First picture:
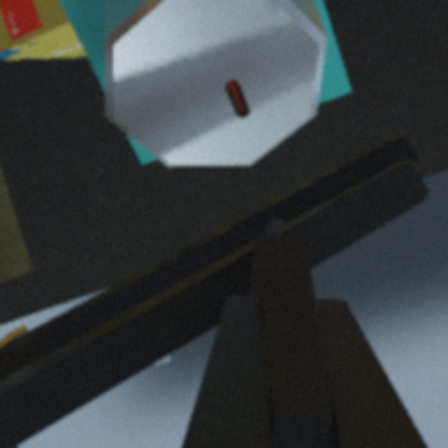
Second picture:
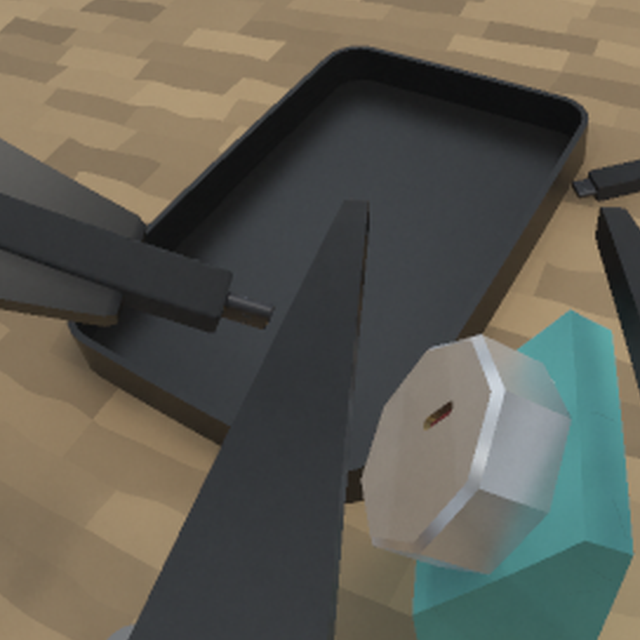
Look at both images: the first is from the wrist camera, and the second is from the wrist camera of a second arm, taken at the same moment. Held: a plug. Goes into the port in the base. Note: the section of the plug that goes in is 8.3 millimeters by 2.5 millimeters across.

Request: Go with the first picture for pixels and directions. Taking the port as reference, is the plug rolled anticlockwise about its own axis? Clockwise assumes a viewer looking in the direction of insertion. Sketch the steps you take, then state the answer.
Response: Across its tip, its midline runs from [266, 241] to [282, 241]
Matched to the port, that would run from [266, 243] to [282, 239]
So it's rolled about 22° clockwise
Final answer: no
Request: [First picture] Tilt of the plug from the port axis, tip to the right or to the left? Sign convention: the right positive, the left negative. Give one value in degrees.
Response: 2
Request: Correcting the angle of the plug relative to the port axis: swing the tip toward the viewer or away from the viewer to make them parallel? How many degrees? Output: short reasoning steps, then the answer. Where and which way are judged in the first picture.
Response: If it were straight, the plug would be seen about 42° from end-on
It's seen about 29° from end-on
Its back end leans 42 - 29 = 13° toward the viewer, so its tip points away from the viewer
Final answer: toward, 13°
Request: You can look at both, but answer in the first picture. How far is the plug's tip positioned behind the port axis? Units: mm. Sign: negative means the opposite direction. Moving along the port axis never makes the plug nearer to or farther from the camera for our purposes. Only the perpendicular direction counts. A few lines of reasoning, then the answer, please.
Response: The first picture: tip at [274, 241], port at [237, 99]
The second picture: tip at [269, 318], port at [438, 416]
Let g be the gap along the axis, d the offset away from the first picture's camera, and s the offset to the right in the first picture
s ≈ 1.4 mm
In the first picture it looks 22.4 mm out along the axis: 0.56 g + 0.83 d - 0.01 s = 22.4
In the second picture it looks 28.4 mm out along the axis: 0.88 g - 0.41 d + 0.22 s = 28.4
Solving: g = 33.9 mm, d = 4.2 mm
Final answer: 4.2
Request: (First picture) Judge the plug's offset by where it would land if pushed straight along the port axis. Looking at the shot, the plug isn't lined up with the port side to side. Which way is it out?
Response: Right
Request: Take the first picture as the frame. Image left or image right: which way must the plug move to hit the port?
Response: Image left
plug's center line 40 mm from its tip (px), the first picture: [294, 401]
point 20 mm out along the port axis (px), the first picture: [250, 168]
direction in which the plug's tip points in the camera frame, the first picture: [0.00, -0.47, 0.88]
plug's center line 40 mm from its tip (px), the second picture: [15, 233]
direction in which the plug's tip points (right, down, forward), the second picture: [0.93, 0.31, 0.19]
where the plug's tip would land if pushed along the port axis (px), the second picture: [453, 401]
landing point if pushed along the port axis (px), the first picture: [249, 117]
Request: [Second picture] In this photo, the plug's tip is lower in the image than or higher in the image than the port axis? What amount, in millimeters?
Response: higher, 3.2 mm
